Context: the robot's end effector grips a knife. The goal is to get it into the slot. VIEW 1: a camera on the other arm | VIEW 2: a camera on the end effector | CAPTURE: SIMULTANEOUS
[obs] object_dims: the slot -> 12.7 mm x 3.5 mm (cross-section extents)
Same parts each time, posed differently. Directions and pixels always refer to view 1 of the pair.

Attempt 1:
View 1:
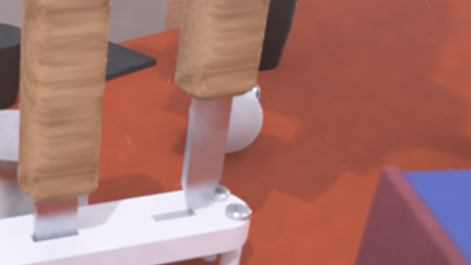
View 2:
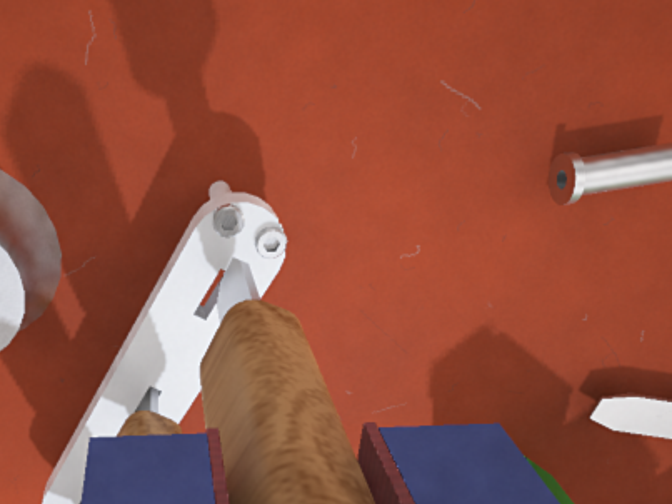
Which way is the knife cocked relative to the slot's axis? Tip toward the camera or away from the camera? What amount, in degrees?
0 degrees
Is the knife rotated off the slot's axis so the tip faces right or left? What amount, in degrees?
0 degrees
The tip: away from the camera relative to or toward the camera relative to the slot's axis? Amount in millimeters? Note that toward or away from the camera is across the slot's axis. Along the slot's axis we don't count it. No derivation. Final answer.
away, 4 mm
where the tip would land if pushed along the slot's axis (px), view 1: (197, 210)
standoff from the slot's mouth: 2 mm

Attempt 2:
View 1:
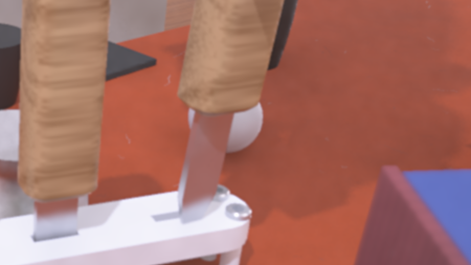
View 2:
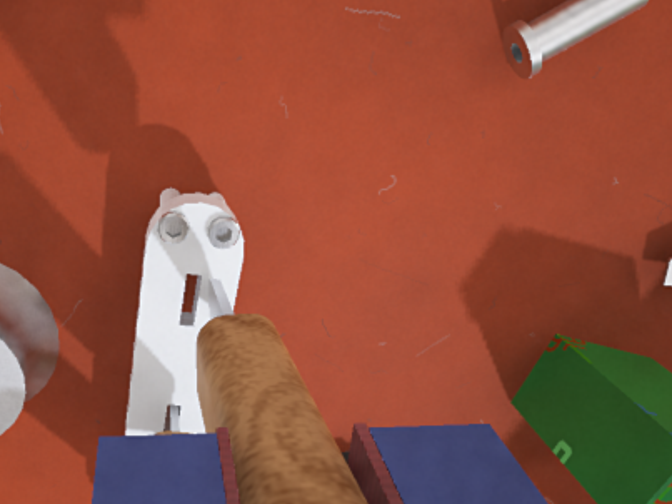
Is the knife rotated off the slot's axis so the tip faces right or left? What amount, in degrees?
left, 4 degrees
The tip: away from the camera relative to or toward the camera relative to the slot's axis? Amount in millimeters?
toward, 2 mm
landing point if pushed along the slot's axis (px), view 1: (190, 221)
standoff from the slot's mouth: 0 mm

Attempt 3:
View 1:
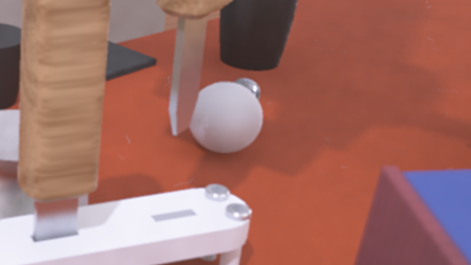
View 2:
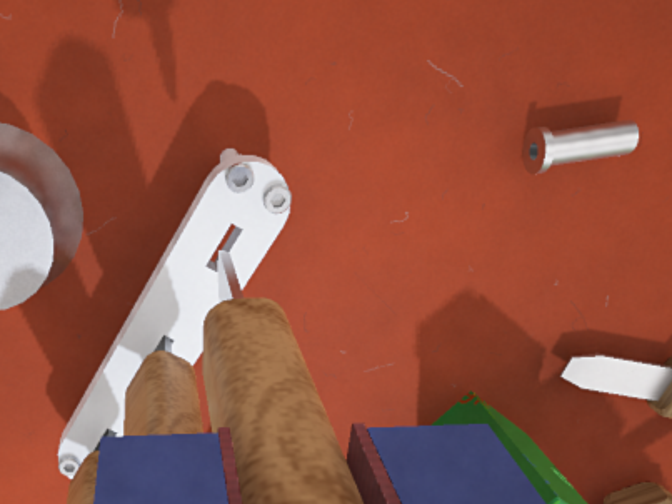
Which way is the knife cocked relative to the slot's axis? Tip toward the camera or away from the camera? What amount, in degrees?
away, 3 degrees
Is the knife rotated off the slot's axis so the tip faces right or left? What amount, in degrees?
right, 1 degree
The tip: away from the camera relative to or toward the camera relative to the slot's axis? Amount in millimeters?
away, 6 mm
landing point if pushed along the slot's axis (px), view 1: (171, 204)
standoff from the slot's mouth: 23 mm

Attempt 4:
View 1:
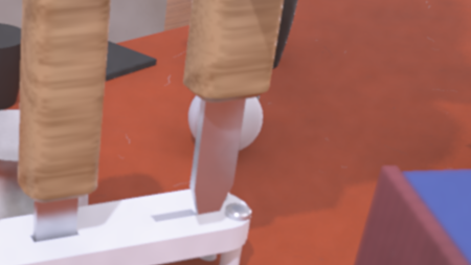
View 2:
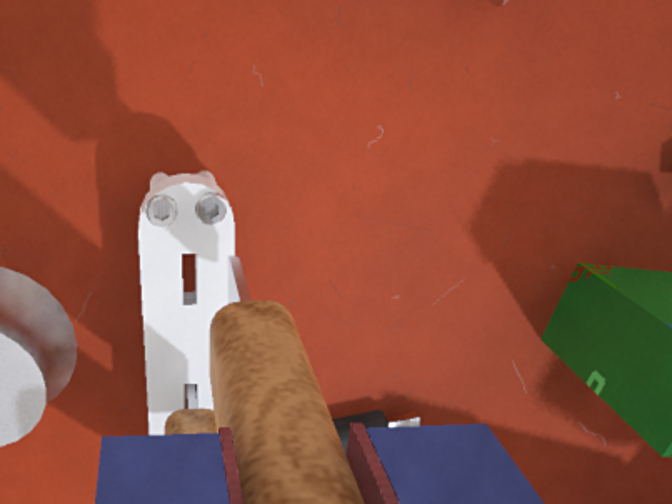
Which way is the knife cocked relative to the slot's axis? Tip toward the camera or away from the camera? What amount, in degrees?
0 degrees
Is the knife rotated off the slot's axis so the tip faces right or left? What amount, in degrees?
0 degrees
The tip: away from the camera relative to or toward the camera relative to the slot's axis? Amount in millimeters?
toward, 5 mm
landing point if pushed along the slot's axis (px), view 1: (205, 229)
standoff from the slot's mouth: 5 mm

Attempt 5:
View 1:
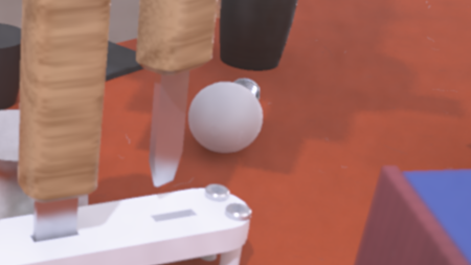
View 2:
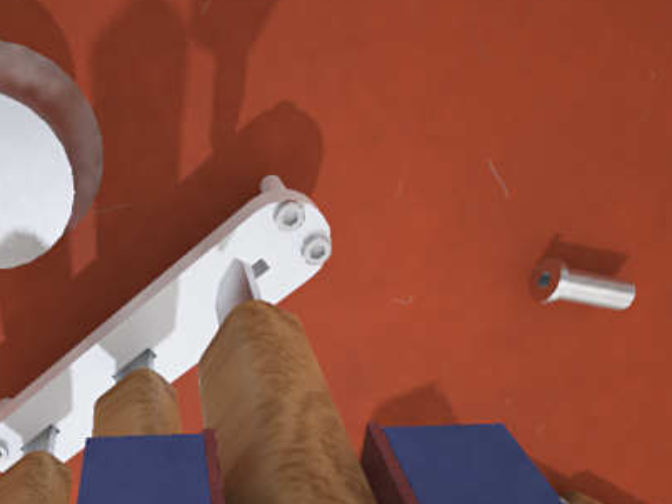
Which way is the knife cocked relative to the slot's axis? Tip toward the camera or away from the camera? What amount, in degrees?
toward, 2 degrees
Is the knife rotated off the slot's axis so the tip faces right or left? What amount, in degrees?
right, 2 degrees
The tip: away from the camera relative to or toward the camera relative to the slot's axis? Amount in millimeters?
away, 6 mm
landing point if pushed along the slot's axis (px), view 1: (161, 202)
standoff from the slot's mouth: 6 mm

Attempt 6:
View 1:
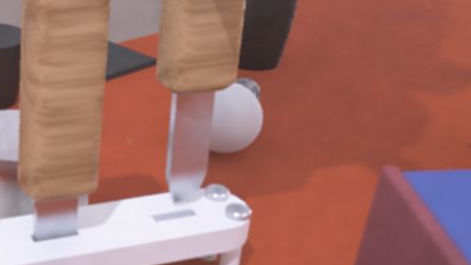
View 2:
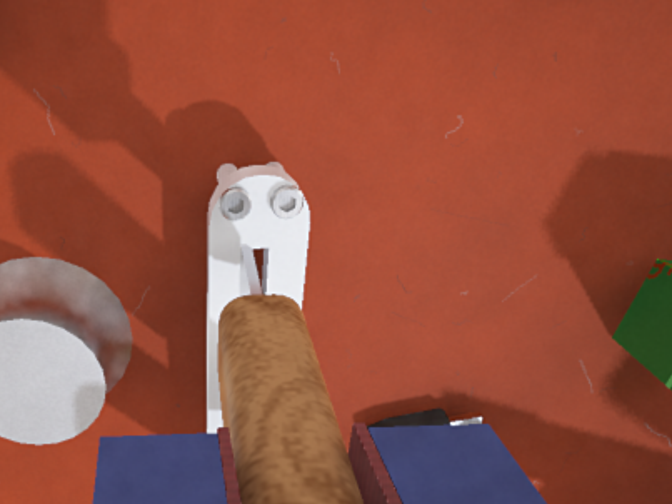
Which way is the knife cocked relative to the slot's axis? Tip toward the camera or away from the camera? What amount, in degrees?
0 degrees
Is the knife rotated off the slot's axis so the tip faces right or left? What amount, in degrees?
right, 2 degrees
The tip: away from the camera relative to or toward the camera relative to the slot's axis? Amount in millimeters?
away, 6 mm
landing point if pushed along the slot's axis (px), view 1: (183, 204)
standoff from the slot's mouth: 2 mm
